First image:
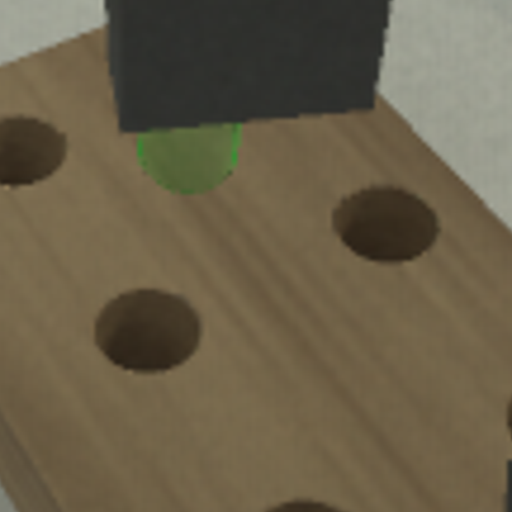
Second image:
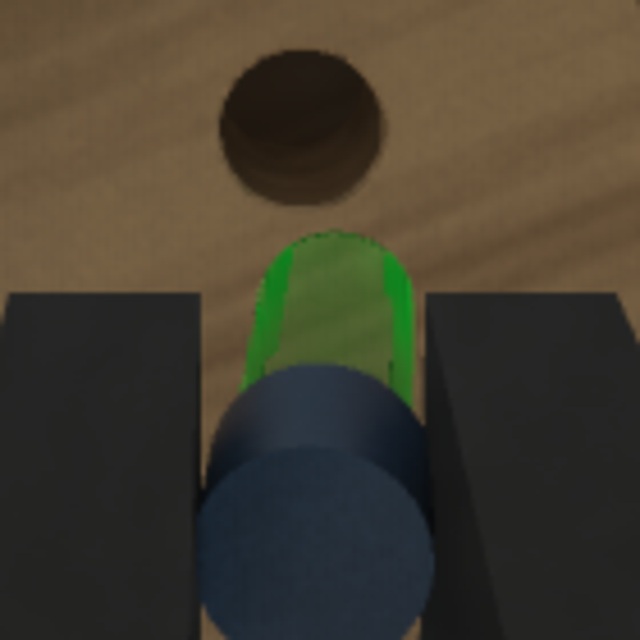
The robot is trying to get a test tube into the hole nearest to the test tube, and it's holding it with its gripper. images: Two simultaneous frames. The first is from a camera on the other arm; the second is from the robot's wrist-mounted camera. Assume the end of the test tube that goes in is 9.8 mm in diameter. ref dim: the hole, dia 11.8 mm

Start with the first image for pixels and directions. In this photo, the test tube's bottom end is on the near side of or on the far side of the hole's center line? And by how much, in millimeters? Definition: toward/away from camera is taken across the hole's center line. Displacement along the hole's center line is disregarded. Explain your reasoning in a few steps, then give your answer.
The first image: tip at (187, 158), hole at (147, 328)
The second image: tip at (336, 301), hole at (301, 129)
Let g be the gap along the axis, d the offset away from the first image's camera, and s the offset to the right in the first image
s ≈ 3.7 mm
In the first image it looks 17.0 mm out along the axis: 0.61 g + 0.79 d - 0.01 s = 17.0
In the second image it looks -0.1 mm across the axis (right is positive): 0.93 d - 0.37 s = -0.1
Solving: g = 26.2 mm, d = 1.4 mm
=> far side, 1.4 mm
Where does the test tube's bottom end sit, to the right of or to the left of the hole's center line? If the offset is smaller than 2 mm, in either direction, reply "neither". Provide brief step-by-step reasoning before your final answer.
Tip at (187, 158), hole at (147, 328)
Gap along the axis ≈ 26.1 mm
Pushed straight in, it lands at (180, 320)
Its miss has a component of 33.1 px right
Scale that way ≈ 9.01 px/mm
Offset = 33.1 / 9.01 = 3.7 mm
=> right
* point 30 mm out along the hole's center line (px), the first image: (150, 139)
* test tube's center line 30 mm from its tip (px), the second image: (317, 500)
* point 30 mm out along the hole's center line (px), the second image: (330, 263)
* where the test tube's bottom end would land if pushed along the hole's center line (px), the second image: (310, 180)
